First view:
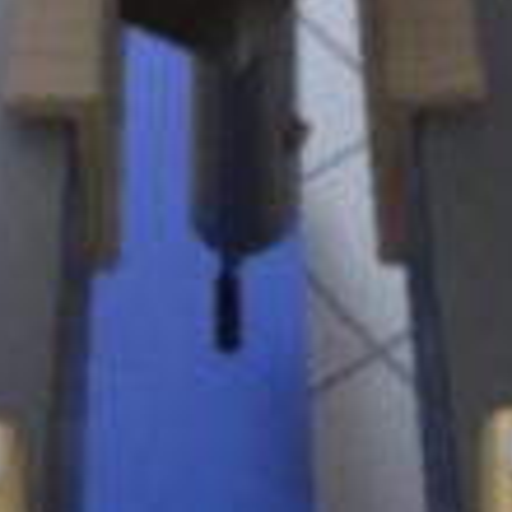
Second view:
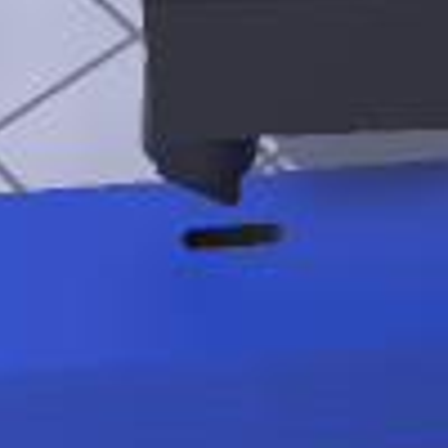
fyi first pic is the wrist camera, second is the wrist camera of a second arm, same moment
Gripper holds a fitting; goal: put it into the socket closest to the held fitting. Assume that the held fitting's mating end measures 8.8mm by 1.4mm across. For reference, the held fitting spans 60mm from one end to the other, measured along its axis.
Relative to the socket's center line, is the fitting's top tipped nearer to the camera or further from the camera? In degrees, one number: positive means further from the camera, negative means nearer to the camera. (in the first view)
-4
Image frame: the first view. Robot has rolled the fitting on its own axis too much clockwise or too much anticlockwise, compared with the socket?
clockwise
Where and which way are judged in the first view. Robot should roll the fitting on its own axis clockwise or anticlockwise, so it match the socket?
anticlockwise
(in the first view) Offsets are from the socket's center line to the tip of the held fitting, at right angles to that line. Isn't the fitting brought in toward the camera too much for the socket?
No
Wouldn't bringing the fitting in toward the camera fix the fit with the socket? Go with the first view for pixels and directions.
Yes
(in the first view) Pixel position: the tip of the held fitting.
(246, 248)
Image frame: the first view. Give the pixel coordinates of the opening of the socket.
(227, 312)
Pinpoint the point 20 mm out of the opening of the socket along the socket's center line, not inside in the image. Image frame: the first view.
(222, 178)
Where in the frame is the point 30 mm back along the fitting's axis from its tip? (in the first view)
(244, 43)
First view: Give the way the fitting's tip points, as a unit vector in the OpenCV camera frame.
[0.00, 0.74, 0.68]
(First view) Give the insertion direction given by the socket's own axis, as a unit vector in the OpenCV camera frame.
[0.01, 0.78, 0.63]
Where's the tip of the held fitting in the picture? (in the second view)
(197, 186)
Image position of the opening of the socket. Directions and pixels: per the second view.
(232, 236)
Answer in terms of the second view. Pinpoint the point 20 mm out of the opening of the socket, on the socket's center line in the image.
(227, 104)
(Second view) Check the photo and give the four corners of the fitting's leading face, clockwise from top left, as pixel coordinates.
(162, 166), (238, 198), (232, 207), (156, 175)
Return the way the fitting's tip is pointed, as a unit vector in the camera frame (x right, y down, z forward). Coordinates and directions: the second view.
[-0.06, 0.48, 0.87]
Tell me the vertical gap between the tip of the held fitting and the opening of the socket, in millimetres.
5.8 mm
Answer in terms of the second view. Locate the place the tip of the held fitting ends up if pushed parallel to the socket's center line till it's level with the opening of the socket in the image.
(199, 223)
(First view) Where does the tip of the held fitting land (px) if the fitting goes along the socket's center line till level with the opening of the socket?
(247, 285)
